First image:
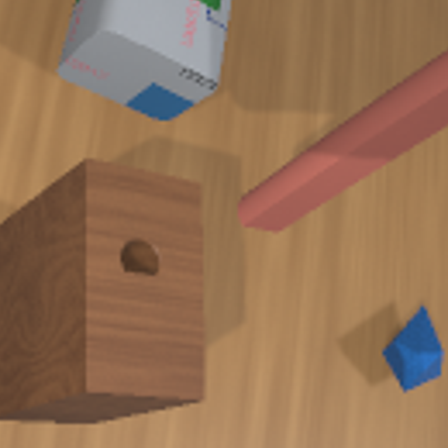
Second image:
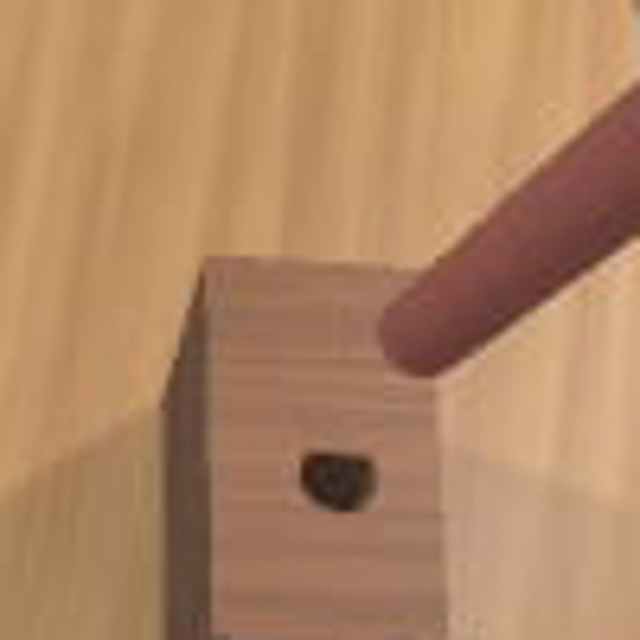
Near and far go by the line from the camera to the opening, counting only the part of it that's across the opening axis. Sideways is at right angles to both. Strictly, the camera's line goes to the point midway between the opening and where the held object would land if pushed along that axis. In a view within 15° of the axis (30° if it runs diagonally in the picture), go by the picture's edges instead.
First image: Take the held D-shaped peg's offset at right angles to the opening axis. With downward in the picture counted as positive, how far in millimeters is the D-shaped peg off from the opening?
+1.6 mm
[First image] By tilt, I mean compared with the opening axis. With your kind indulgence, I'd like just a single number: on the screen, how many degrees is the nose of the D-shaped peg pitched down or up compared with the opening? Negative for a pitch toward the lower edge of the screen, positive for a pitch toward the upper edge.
-7.5°
